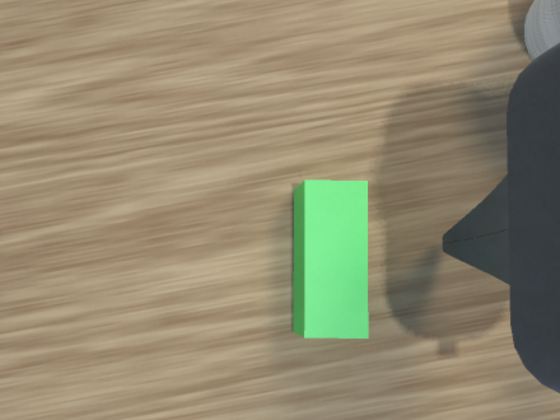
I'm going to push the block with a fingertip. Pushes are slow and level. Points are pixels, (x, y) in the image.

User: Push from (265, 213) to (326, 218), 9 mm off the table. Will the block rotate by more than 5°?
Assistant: Yes.
